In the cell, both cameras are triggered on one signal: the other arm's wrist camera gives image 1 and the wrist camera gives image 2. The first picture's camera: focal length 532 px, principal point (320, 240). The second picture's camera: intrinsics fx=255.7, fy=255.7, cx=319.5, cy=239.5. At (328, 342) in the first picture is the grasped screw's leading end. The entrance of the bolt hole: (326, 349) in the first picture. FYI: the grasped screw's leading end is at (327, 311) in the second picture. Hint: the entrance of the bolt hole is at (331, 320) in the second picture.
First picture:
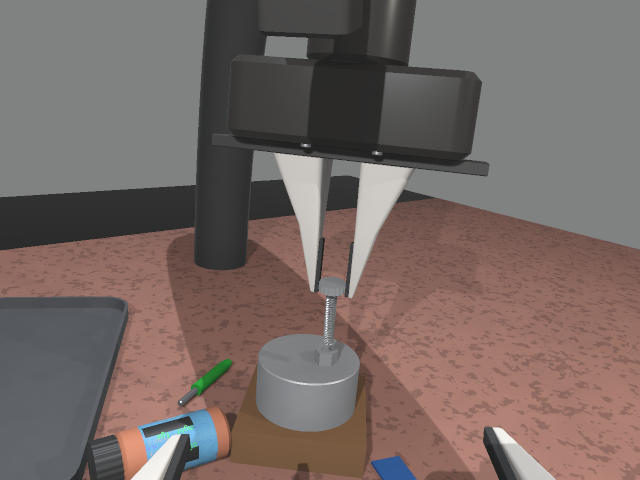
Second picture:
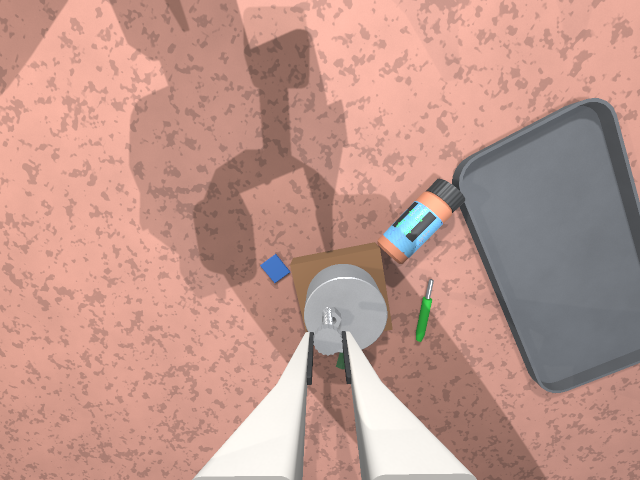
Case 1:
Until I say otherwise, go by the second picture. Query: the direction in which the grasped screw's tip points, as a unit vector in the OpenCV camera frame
[0.02, -0.12, 0.99]
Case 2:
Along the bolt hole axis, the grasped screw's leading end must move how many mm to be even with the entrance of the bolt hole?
11.2 mm
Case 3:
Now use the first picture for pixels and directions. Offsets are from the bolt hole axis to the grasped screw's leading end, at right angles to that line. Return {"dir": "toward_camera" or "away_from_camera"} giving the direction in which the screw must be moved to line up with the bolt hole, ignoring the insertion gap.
{"dir": "away_from_camera"}
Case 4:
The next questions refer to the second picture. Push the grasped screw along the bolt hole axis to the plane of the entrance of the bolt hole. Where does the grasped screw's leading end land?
(327, 303)
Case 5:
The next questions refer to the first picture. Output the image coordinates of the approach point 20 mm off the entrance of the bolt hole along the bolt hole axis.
(329, 317)
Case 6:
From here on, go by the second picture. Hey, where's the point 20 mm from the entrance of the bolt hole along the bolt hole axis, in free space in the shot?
(332, 338)
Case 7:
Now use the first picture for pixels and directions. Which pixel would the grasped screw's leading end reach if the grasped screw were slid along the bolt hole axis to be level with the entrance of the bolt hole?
(326, 360)
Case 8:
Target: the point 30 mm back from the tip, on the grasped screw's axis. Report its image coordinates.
(331, 293)
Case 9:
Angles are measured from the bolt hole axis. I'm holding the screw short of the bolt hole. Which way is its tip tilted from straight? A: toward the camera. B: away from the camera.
B
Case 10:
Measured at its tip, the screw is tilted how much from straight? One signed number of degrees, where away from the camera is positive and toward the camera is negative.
+6°
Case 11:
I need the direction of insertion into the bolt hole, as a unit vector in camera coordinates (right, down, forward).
[-0.08, 0.96, 0.28]
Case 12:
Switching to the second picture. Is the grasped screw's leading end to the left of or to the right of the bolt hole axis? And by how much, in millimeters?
left, 2.6 mm
